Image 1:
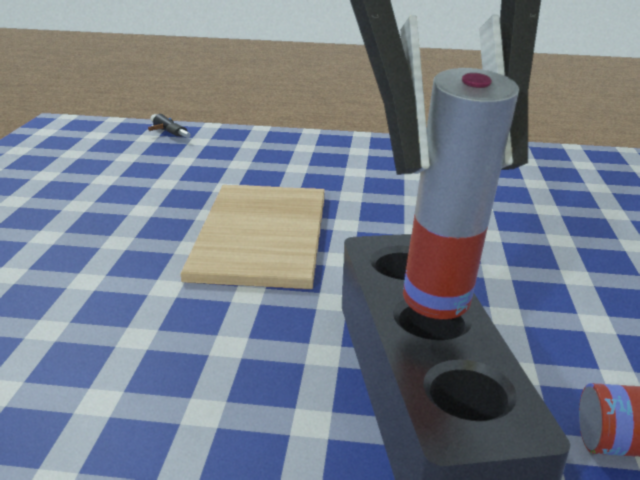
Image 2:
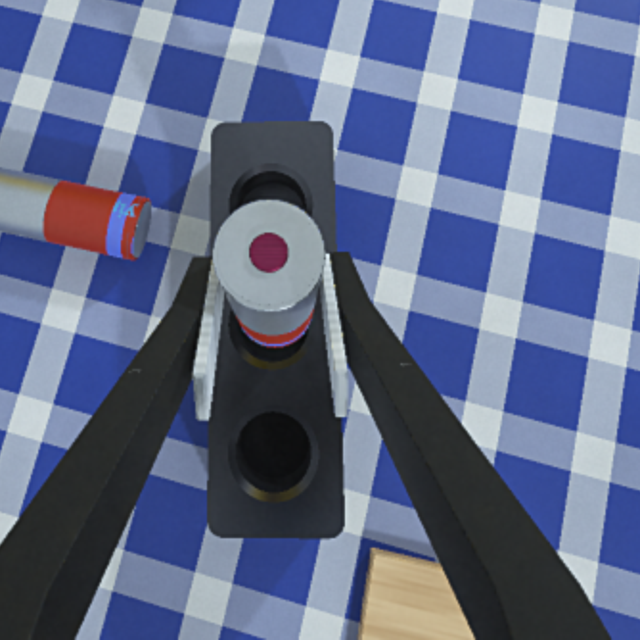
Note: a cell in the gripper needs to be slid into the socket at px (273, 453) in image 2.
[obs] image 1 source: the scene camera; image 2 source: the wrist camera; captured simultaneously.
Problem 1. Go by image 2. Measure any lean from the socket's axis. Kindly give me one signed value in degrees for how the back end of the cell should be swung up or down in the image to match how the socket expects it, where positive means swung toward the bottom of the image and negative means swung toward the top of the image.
+7°
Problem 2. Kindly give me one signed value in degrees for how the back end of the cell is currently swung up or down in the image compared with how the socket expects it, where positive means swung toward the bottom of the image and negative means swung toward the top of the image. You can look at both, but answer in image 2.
-7°
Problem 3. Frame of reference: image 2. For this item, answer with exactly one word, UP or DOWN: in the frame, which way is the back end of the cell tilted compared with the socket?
UP
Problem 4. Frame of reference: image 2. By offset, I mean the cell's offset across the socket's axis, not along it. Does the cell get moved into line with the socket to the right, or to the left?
left
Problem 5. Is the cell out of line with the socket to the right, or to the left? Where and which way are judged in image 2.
right
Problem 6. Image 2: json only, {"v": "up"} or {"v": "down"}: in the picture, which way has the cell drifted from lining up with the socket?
{"v": "up"}
